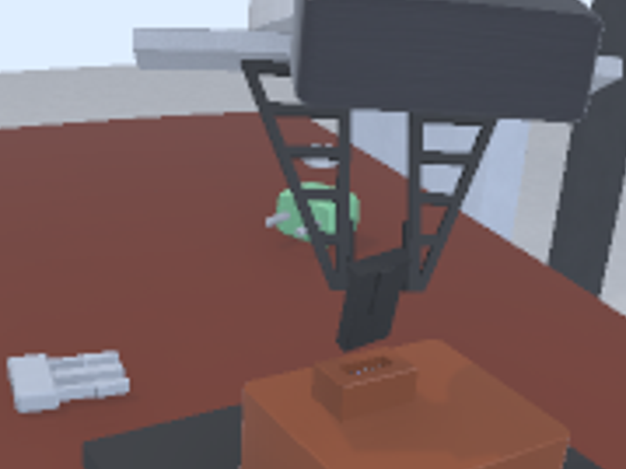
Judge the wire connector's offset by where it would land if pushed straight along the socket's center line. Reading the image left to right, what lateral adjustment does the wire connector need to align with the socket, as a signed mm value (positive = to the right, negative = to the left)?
+1.9 mm
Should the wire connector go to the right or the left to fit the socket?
It should go to the right.
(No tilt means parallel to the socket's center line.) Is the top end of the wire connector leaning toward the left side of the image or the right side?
Right side
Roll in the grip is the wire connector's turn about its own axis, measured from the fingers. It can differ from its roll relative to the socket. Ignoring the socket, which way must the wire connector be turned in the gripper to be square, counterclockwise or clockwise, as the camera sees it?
It must be turned clockwise in the gripper.
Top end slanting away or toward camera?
toward
